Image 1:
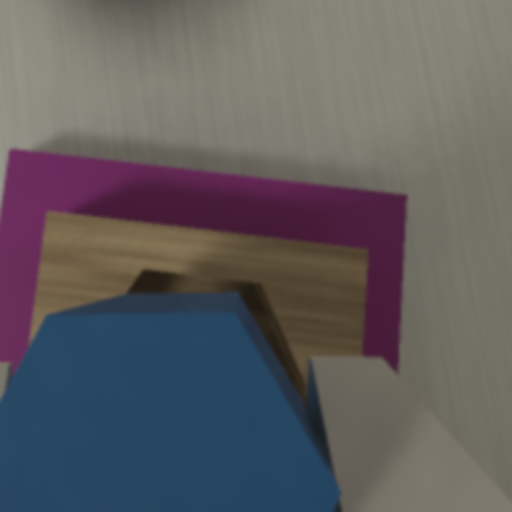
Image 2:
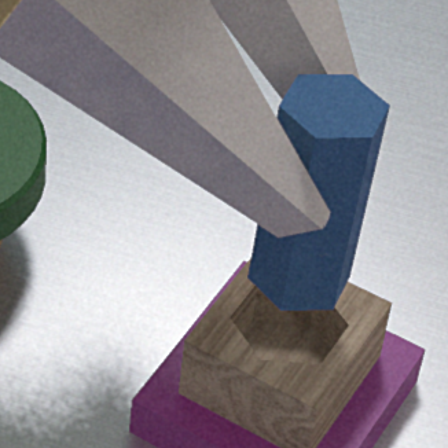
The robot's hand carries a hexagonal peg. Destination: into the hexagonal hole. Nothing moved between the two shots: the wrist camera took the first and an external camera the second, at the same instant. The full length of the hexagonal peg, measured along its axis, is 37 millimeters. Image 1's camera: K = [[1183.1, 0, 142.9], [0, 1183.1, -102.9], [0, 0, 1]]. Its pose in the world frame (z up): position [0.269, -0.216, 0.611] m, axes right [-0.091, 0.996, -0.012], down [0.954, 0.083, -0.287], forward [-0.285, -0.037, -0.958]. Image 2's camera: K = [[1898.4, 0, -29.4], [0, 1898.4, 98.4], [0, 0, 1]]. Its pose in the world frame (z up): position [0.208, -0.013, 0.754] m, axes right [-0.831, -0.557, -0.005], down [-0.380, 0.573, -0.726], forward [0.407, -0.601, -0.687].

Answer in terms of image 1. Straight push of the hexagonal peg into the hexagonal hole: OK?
No. Tilt the hexagonal peg's tail end 4 deg right, pivoting on its tip. Turn it 8 deg clockwise, as seen from its tail end. Shift the hexagonal peg 0.9 mm right. Then slide it straight in.
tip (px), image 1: [183, 399]
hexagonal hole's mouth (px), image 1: [191, 385]
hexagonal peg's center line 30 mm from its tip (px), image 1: [154, 467]
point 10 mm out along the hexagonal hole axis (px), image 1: [195, 400]
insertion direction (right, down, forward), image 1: [0.01, 0.29, 0.96]
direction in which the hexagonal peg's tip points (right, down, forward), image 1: [0.08, 0.29, 0.95]
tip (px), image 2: [298, 277]
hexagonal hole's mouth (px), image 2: [289, 321]
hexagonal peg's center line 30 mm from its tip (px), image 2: [327, 140]
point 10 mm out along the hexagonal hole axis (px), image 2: [295, 282]
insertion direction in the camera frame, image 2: [0.01, 0.73, 0.69]
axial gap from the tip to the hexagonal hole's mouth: 10.4 mm
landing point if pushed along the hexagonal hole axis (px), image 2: [291, 318]
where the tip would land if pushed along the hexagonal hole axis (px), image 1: [180, 384]
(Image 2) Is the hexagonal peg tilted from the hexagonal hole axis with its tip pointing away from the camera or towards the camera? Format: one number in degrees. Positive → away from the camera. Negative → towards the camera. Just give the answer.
-4
